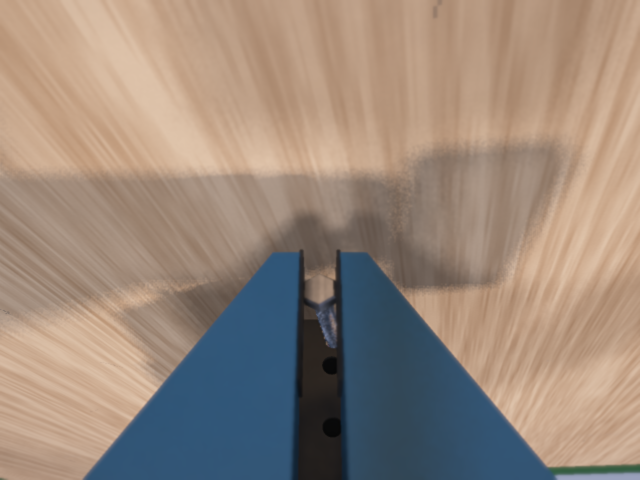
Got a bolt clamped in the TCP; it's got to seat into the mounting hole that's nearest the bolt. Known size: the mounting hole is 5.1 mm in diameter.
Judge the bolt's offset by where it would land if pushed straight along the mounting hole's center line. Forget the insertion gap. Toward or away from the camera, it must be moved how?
Away from the camera

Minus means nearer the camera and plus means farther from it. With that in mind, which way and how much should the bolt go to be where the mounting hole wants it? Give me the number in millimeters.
+2 mm

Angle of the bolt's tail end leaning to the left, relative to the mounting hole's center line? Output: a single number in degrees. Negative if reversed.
8

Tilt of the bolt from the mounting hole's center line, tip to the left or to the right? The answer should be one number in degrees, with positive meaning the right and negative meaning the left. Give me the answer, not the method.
8

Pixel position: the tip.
(334, 340)

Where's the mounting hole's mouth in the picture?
(331, 365)

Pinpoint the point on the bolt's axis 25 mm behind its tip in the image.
(319, 290)

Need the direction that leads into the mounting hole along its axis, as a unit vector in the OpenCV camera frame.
[0.00, 0.55, 0.84]

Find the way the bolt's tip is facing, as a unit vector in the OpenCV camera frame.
[0.14, 0.54, 0.83]

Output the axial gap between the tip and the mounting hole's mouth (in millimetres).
22 mm

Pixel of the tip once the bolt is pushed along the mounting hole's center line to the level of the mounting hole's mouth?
(332, 371)

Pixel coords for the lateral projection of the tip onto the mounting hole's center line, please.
(333, 333)

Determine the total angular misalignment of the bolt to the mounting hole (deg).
8°
